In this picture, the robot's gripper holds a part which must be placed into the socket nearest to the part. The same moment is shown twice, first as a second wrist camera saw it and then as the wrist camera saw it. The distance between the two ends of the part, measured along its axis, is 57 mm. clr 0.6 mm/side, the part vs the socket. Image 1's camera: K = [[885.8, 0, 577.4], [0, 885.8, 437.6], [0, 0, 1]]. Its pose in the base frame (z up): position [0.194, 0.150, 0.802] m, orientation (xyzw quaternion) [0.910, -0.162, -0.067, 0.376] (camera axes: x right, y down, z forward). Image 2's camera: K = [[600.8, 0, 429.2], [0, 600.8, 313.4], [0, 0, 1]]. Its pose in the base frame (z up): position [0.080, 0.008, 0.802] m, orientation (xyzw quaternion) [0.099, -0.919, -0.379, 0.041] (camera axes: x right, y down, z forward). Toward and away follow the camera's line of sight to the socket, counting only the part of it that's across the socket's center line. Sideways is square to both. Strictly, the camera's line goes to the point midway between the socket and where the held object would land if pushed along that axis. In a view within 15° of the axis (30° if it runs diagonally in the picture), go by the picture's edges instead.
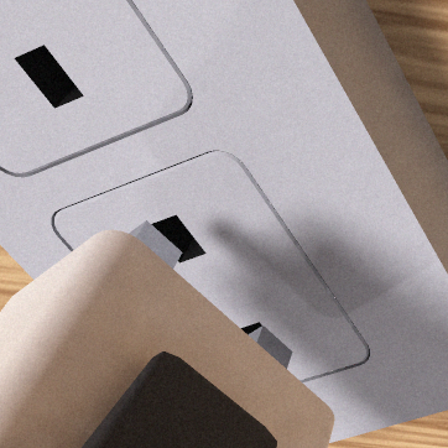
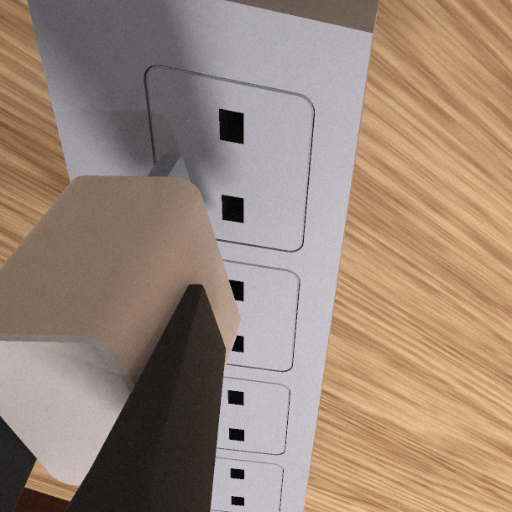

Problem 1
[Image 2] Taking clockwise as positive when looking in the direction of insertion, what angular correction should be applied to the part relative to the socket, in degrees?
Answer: 12°

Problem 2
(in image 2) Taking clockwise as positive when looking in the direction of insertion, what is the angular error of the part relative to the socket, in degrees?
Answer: -12°

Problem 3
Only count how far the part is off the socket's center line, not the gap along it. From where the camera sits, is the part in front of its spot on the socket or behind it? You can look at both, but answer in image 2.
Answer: behind

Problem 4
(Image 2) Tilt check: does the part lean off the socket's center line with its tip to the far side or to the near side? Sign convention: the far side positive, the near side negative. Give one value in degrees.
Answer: -1

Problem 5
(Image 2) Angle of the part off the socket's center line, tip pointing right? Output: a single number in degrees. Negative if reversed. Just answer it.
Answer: 1

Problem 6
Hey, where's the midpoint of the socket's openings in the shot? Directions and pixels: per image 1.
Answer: [220, 293]

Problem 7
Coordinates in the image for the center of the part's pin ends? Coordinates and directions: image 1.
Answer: [215, 294]

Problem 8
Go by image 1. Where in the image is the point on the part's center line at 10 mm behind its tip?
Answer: [197, 334]

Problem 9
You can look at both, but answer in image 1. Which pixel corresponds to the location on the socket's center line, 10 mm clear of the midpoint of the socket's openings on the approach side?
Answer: [202, 330]

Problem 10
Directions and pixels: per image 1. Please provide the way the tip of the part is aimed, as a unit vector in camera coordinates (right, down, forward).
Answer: [-0.03, -0.69, 0.72]

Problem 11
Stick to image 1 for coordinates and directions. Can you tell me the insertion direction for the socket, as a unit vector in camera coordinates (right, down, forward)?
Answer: [0.00, -0.71, 0.71]

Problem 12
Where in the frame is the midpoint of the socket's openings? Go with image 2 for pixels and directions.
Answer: [232, 170]

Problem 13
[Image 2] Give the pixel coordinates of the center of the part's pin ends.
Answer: [192, 209]

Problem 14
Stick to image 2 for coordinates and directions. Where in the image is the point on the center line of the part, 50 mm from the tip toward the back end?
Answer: [96, 389]

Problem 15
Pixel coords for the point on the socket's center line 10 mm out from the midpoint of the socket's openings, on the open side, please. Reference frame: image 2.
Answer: [221, 194]

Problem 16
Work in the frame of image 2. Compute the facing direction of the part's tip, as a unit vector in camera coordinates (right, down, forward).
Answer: [0.03, -0.71, 0.71]

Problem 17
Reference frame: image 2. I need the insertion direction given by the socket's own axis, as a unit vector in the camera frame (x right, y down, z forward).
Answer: [0.00, -0.71, 0.71]

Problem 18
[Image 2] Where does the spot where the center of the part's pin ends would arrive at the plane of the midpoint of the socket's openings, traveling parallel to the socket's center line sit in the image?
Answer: [204, 184]

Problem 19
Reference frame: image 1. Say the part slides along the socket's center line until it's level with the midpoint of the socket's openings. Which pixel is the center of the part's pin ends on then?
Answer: [234, 256]

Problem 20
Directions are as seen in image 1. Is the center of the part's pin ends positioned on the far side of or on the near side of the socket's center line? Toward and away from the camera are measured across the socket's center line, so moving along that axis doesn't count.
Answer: near side

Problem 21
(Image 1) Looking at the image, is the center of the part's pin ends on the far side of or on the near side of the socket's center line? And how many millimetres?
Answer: near side, 8.3 mm
